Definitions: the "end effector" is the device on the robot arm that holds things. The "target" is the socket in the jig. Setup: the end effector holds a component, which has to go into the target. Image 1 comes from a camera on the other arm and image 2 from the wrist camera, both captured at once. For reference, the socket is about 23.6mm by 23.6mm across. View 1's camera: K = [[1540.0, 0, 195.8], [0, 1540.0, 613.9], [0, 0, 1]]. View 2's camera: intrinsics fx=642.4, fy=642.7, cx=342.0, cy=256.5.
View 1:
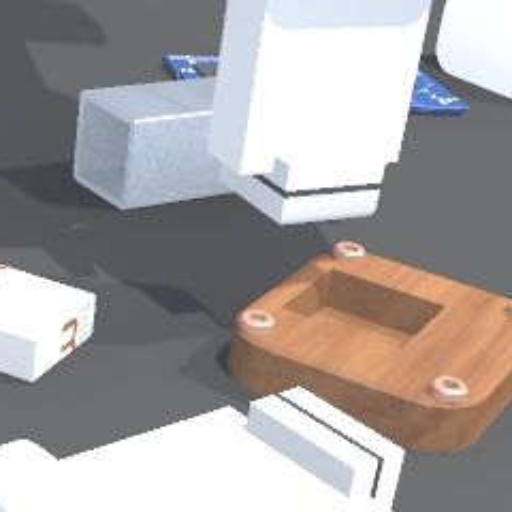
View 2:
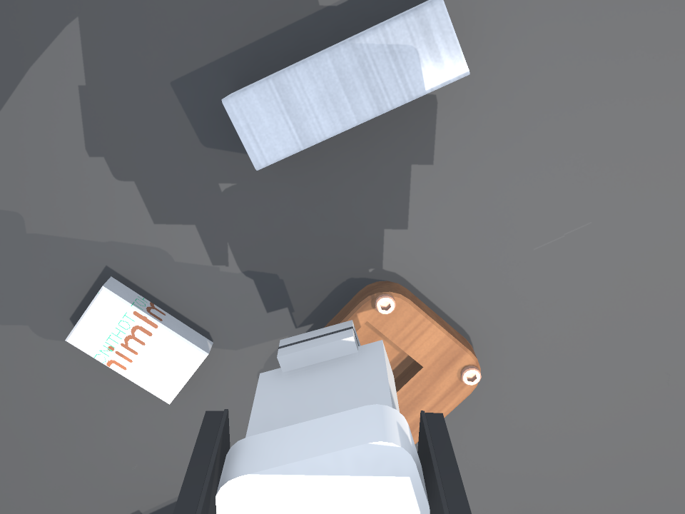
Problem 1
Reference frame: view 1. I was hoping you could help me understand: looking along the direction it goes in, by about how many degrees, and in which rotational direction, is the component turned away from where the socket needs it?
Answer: 31° clockwise
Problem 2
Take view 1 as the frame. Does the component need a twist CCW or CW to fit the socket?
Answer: It needs a 31° twist CCW.
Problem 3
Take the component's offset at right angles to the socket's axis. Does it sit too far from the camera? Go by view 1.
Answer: Yes.
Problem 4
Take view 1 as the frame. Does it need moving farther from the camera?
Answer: No.
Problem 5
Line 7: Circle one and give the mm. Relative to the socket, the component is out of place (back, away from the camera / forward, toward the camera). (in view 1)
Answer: Back, away from the camera, 6.2 mm
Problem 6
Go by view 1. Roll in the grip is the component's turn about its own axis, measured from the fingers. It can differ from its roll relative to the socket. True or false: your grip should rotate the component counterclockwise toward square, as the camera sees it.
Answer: False
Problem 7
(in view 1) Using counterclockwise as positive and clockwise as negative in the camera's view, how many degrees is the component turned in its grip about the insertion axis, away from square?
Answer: +18°
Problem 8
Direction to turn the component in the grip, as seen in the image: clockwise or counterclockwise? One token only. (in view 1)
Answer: clockwise
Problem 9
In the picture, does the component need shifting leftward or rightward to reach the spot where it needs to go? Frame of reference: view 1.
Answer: It needs shifting rightward.
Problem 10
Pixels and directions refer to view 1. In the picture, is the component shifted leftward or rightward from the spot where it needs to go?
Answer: It's shifted leftward.
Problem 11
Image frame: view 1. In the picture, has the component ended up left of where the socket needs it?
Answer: Yes
